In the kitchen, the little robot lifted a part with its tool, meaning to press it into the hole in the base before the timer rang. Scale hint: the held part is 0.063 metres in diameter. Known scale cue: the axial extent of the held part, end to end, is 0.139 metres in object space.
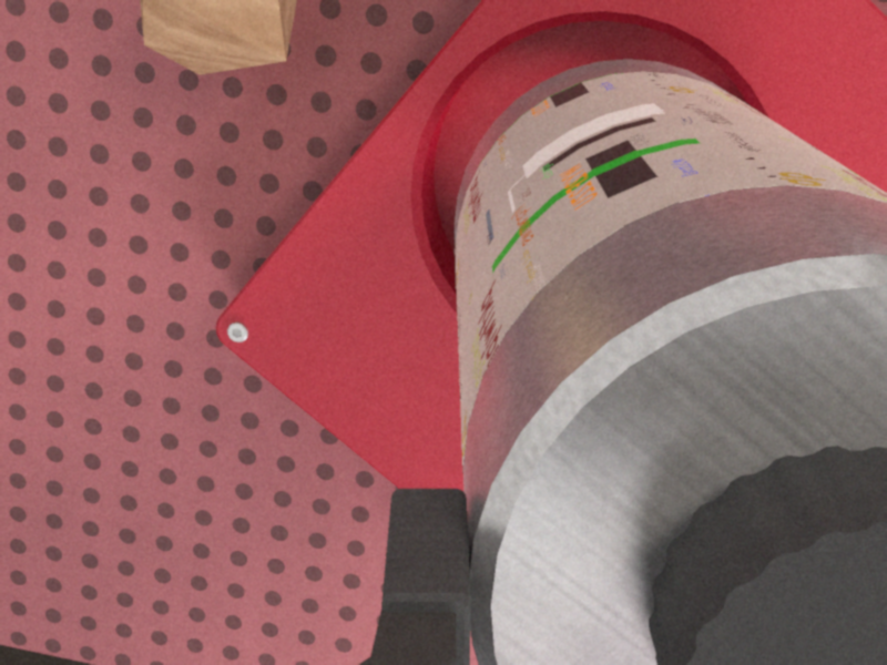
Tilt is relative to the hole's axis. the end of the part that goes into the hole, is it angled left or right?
left
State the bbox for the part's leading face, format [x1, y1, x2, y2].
[465, 69, 767, 363]
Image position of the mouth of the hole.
(593, 203)
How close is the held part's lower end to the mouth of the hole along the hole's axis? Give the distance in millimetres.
Can't tell exactly when looking along the axis: probably 0 to 21 mm. A look from the side would settle it.
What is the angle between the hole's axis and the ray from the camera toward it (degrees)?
14°
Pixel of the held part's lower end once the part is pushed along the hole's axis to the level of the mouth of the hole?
(616, 204)
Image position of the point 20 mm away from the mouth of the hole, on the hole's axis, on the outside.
(591, 228)
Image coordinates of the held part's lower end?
(616, 223)
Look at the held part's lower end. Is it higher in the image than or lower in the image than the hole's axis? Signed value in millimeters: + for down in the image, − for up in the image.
0.2
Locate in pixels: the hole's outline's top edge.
(601, 22)
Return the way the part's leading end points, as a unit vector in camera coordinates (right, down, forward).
[0.00, -0.36, 0.93]
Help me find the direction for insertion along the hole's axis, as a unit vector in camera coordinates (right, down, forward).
[0.14, -0.35, 0.93]
